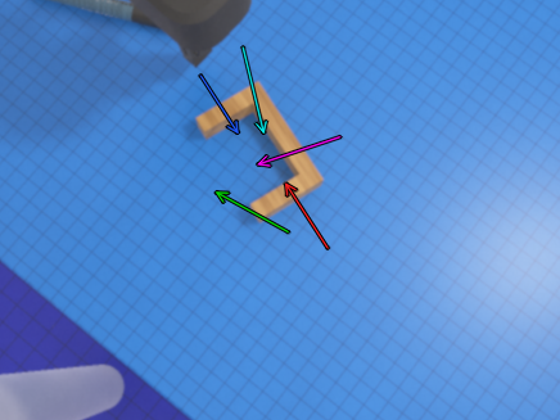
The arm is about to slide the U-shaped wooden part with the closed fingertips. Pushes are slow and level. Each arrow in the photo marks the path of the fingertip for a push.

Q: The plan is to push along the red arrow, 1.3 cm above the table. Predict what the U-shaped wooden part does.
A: It slides along with almost no turn.
